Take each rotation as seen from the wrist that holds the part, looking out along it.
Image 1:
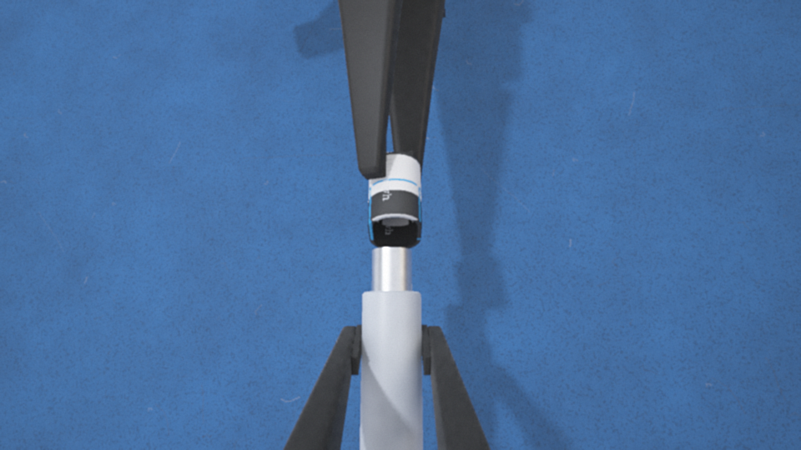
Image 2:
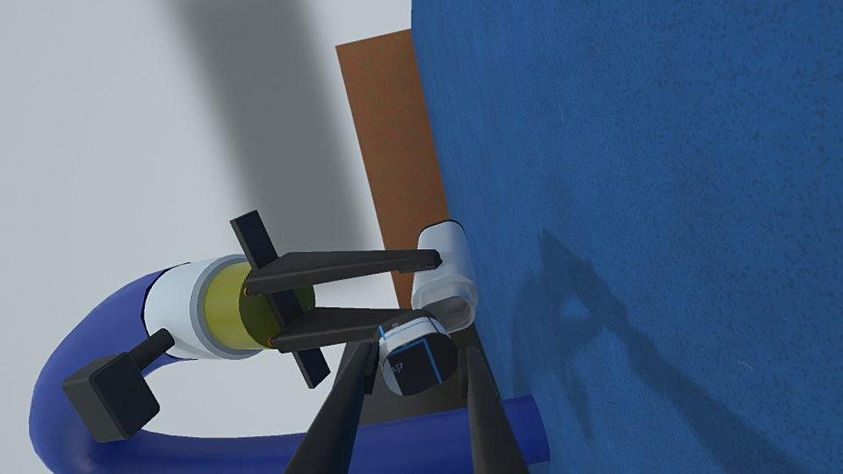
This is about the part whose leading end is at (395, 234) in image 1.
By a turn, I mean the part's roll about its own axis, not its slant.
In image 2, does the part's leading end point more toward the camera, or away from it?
Away
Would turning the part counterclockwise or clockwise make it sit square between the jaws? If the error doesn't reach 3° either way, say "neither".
Clockwise
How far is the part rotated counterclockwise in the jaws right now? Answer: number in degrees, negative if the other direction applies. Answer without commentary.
22
